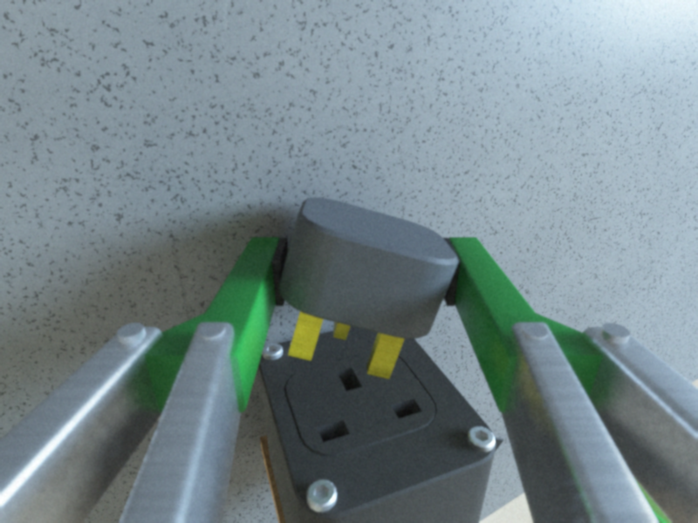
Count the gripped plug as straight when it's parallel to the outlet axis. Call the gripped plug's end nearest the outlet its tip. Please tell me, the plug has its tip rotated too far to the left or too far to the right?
Too far to the left.

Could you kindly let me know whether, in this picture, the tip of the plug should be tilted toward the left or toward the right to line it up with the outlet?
The tip should be tilted toward the right.

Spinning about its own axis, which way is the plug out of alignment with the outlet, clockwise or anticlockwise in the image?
It's out clockwise.

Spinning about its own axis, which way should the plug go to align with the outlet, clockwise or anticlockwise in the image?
It should go anticlockwise.

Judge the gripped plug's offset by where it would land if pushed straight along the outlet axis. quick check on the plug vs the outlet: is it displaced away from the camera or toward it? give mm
away from the camera, 6.6 mm

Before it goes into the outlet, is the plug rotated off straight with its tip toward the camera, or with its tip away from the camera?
It's rotated with its tip toward the camera.

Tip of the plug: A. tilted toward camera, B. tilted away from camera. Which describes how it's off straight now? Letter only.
A

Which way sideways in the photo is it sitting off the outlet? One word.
left

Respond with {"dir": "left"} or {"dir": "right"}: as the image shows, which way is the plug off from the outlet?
{"dir": "left"}

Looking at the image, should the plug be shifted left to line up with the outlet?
No
